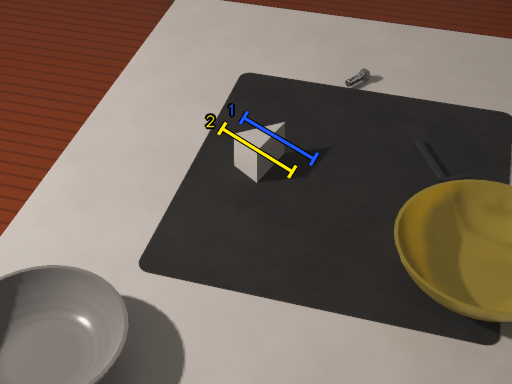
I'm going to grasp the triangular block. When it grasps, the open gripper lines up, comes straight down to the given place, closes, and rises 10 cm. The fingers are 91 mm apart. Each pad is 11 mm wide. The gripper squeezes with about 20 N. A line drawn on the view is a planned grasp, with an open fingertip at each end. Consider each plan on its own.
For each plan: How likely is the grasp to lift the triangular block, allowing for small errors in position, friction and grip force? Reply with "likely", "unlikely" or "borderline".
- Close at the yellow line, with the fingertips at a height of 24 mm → likely
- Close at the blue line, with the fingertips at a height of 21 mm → likely
